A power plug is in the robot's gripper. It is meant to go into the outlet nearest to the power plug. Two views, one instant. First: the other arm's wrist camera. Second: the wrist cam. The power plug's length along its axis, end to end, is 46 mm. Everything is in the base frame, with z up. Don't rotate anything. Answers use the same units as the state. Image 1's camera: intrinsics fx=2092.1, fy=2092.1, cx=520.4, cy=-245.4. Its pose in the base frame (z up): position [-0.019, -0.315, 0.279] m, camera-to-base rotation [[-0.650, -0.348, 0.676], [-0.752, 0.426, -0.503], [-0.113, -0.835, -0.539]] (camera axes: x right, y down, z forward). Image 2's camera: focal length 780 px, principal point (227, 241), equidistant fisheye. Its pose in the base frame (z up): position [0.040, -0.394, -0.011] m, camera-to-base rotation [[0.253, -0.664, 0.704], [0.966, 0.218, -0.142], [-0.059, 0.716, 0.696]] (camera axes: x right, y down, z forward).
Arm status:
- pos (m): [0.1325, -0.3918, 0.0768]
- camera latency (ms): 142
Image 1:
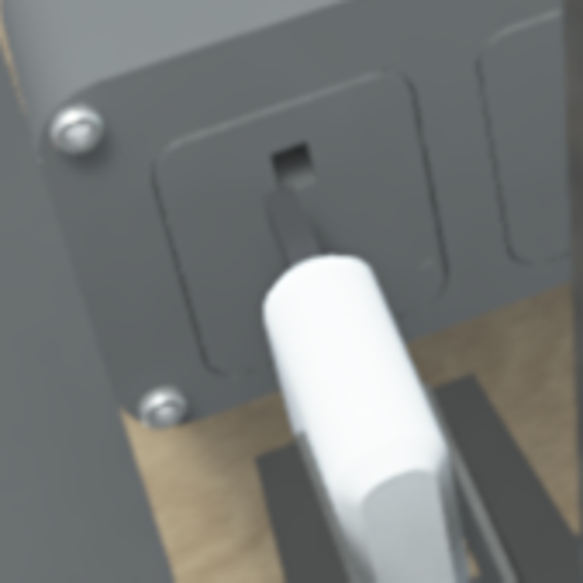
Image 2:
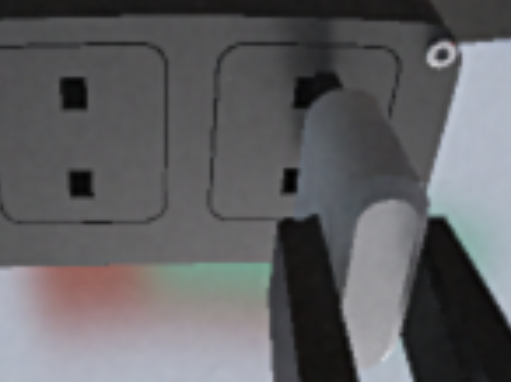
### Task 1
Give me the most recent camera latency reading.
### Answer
142 ms
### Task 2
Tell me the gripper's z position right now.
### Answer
0.0768 m
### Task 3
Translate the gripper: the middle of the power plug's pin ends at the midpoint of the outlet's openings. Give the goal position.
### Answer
[0.1332, -0.3952, 0.0788]
